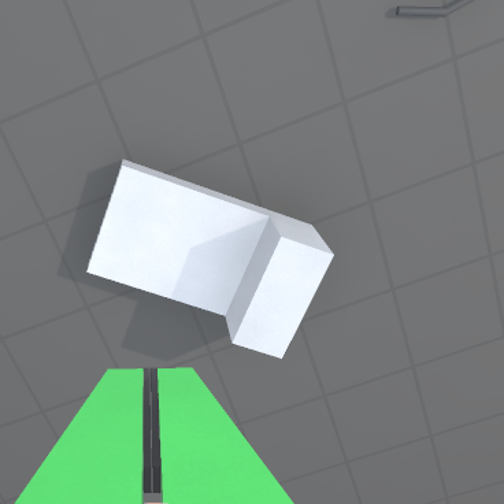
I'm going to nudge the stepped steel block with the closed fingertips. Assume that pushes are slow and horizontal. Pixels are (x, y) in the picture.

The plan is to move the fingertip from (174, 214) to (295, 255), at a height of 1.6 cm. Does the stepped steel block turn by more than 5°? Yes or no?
Yes
